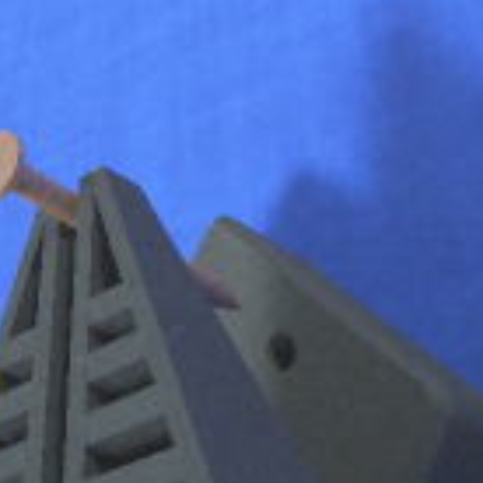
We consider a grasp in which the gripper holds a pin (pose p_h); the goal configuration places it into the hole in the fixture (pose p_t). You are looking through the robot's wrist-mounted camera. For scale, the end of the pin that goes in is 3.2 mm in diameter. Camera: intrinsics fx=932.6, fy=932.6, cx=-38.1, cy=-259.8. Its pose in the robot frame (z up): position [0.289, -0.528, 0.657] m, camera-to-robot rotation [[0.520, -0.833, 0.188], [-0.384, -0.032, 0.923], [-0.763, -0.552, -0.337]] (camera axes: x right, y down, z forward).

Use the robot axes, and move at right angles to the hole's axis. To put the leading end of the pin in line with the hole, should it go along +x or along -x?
-x

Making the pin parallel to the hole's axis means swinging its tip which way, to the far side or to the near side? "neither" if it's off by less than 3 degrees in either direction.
neither

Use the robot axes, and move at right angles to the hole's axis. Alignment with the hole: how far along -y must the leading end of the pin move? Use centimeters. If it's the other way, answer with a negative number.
0.02

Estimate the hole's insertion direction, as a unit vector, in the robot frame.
[0.00, 0.00, -1.00]

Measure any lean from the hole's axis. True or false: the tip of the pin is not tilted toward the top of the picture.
True

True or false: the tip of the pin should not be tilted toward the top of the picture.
False

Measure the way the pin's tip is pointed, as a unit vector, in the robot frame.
[-0.04, 0.01, -1.00]
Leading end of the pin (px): [240, 308]
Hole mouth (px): [281, 351]
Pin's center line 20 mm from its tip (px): [128, 241]
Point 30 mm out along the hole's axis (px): [108, 262]
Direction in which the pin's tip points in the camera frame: [0.74, 0.58, 0.34]
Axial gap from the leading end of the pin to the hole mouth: 0.89 cm
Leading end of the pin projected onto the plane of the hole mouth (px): [287, 333]
